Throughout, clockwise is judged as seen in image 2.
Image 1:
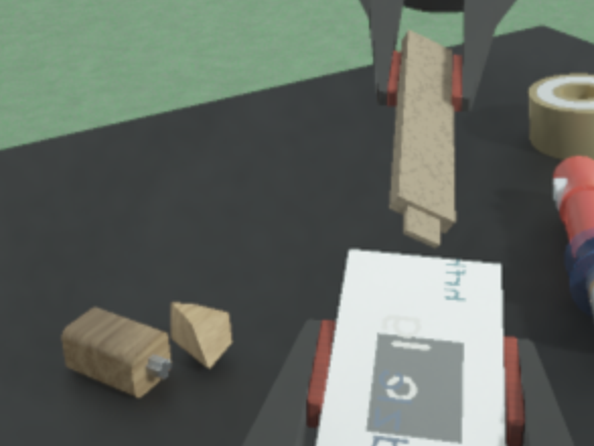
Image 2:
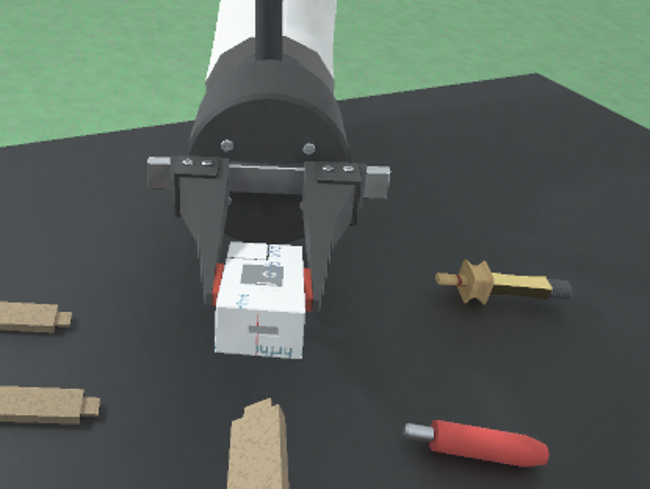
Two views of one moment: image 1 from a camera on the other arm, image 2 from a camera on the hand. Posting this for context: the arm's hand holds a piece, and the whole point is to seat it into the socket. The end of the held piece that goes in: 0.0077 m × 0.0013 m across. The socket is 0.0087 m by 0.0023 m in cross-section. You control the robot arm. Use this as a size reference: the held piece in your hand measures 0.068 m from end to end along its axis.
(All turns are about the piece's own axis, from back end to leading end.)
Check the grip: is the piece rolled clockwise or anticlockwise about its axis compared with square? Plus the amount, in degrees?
27° anticlockwise
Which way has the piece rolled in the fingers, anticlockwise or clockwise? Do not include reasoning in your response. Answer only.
anticlockwise
